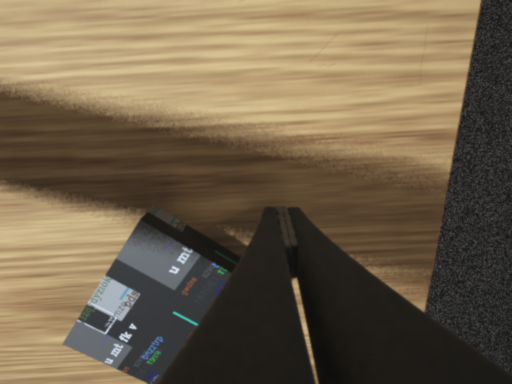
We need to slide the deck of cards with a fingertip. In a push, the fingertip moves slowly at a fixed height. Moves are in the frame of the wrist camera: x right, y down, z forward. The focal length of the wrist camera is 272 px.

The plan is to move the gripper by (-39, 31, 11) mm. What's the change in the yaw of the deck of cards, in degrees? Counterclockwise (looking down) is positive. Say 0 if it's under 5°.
0

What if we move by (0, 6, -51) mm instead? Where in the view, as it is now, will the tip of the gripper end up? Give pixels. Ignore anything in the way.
(296, 255)
